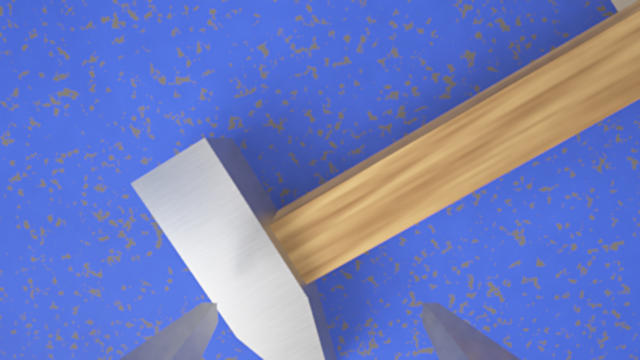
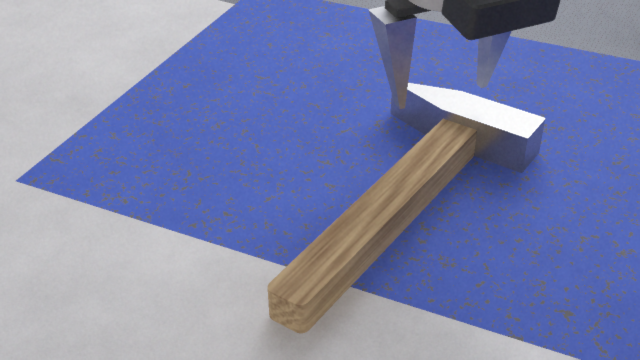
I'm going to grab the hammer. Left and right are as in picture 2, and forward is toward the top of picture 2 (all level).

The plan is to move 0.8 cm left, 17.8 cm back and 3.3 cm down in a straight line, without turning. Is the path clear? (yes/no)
yes
